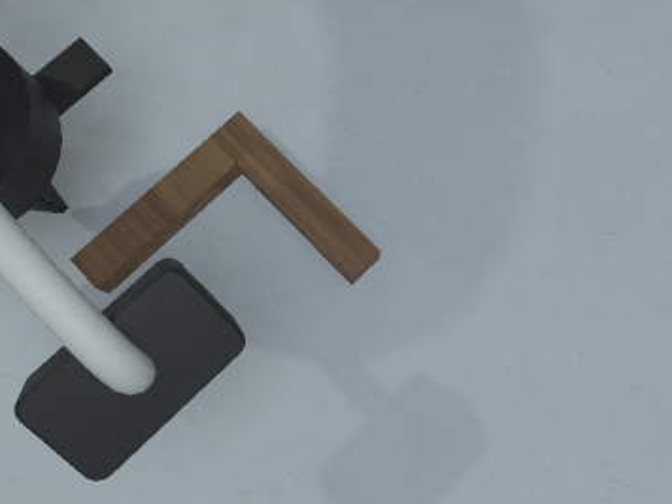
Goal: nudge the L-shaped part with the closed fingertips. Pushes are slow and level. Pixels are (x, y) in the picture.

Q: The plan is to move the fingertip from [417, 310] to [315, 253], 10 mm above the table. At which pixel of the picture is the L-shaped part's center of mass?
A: [231, 205]

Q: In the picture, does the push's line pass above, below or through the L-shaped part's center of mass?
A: Through it

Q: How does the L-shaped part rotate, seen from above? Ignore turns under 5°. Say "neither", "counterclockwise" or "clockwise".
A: neither
